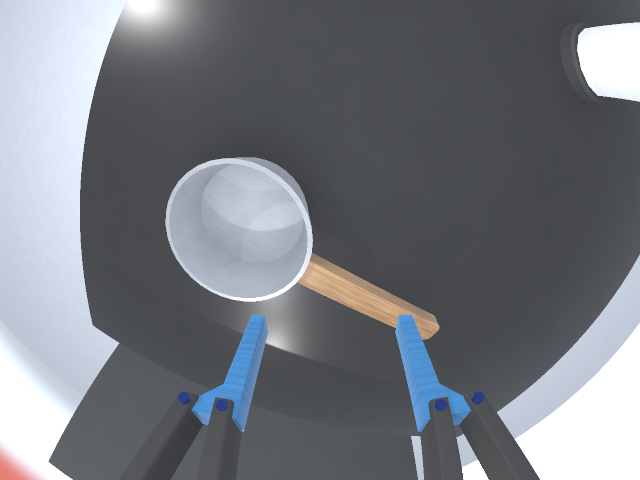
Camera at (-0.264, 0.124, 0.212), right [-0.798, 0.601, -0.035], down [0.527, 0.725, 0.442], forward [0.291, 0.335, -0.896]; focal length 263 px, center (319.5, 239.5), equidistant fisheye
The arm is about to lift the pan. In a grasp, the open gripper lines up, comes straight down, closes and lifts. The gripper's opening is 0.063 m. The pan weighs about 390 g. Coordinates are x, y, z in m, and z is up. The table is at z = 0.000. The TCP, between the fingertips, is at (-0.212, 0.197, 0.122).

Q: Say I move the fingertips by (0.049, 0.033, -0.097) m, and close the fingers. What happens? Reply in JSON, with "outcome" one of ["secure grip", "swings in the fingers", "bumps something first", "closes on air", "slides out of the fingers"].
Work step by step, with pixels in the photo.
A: Open fingertips: (274, 292) and (343, 292)
Their height above the table: 0.025 m
Way in: a finger hits the pan at (345, 301).
Answer: {"outcome": "bumps something first"}

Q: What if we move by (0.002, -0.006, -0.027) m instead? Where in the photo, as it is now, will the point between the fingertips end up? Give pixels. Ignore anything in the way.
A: (321, 287)

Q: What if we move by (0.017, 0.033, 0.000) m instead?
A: (340, 370)

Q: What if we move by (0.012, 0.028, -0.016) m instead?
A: (342, 341)

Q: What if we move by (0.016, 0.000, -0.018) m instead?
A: (307, 315)

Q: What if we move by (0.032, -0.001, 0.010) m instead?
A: (278, 362)

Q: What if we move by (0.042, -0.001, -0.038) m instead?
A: (277, 309)

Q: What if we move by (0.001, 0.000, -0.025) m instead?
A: (329, 295)

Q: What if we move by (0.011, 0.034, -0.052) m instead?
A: (346, 308)
